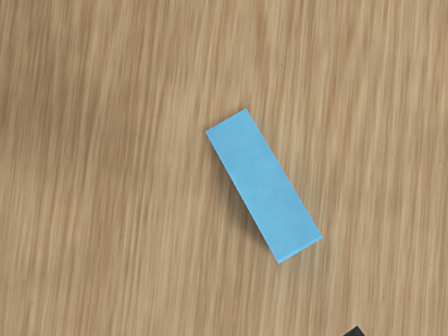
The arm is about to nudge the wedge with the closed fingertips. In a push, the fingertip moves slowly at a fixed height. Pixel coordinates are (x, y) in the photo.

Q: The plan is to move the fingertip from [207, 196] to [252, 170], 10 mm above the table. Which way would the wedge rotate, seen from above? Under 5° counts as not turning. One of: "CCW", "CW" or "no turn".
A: CW
